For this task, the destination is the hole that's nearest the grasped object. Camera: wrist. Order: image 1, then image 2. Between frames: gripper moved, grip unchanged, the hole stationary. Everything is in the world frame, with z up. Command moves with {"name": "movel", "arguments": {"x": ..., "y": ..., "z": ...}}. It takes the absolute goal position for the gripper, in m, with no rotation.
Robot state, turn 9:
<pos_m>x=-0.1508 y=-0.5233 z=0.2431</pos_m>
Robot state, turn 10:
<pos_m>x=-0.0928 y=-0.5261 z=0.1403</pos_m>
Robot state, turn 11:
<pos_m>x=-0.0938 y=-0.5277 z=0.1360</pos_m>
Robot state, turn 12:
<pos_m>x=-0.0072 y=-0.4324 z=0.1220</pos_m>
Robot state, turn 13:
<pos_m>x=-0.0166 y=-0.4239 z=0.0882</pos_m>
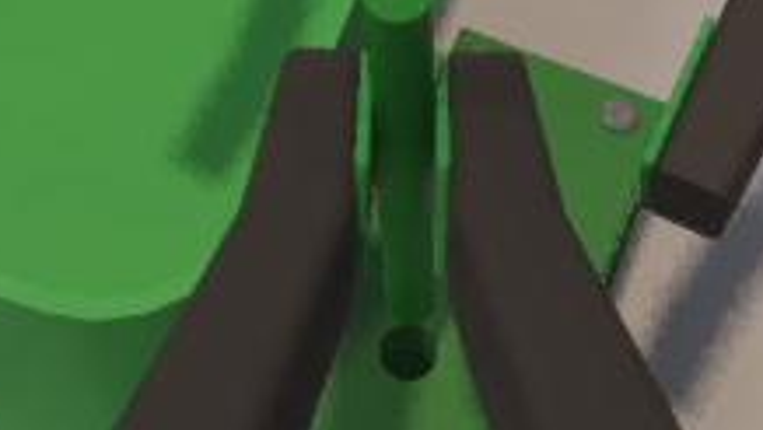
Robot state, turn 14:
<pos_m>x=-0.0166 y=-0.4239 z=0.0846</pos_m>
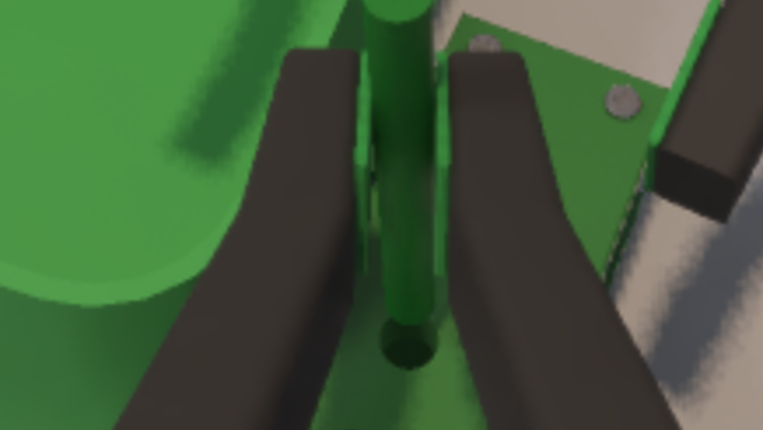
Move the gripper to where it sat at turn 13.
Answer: {"name": "movel", "arguments": {"x": -0.0166, "y": -0.4239, "z": 0.0882}}
